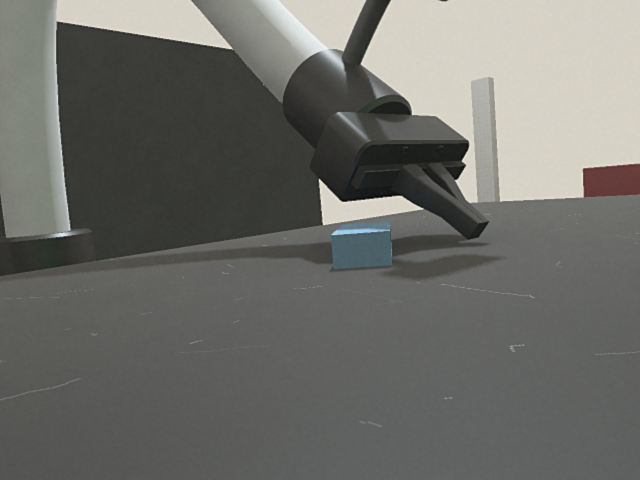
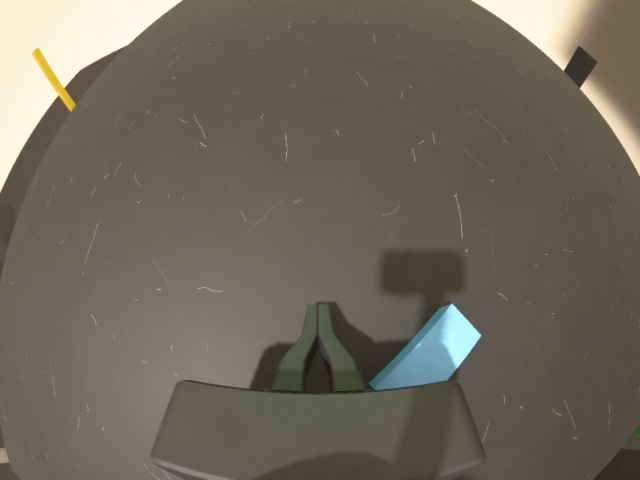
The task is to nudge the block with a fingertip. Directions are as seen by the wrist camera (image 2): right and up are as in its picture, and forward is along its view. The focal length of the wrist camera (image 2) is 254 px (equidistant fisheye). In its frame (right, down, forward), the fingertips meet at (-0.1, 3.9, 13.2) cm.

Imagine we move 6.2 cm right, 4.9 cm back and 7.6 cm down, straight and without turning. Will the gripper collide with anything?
Yes.
